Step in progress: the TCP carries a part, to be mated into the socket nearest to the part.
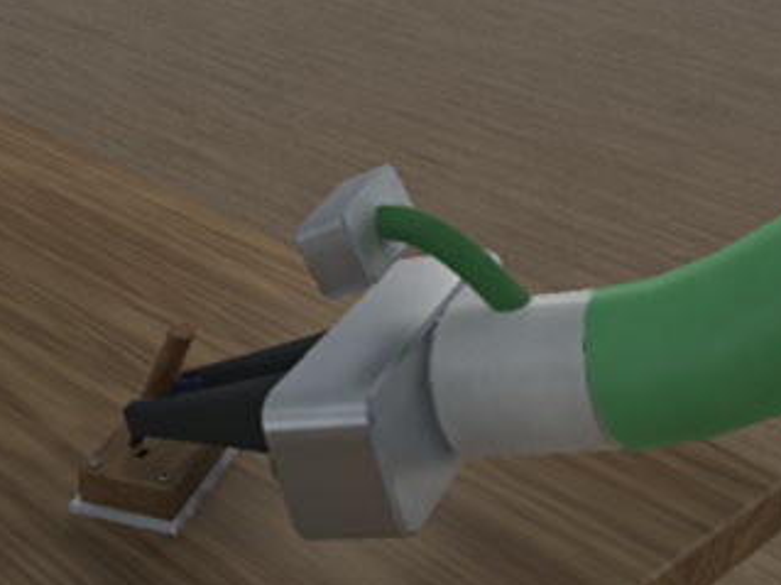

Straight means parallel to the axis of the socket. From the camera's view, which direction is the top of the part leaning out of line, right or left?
Right
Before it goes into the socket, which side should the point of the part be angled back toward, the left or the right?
It should be angled back toward the right.
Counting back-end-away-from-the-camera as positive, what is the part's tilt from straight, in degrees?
-10 degrees
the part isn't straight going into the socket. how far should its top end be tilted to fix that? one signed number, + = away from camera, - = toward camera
+10°
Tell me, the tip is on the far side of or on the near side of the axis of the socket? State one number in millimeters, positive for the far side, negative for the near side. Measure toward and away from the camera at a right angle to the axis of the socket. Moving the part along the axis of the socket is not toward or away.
5.5
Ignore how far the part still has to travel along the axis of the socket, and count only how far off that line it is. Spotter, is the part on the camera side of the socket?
No
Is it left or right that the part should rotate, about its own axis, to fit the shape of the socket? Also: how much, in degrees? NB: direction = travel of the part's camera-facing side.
Hard to tell from this view: somewhere between 14 deg left and 52 deg right. I'd look again from closer, or from another side.
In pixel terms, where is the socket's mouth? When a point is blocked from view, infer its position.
x=142, y=453
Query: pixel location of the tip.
x=134, y=444
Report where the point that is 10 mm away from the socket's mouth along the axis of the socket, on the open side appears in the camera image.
x=142, y=432
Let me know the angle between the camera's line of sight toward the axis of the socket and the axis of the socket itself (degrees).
58 deg
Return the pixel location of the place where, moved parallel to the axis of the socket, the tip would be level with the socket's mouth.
x=134, y=446
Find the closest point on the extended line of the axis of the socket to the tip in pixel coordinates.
x=142, y=451
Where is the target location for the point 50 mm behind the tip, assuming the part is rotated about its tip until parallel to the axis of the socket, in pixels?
x=131, y=341
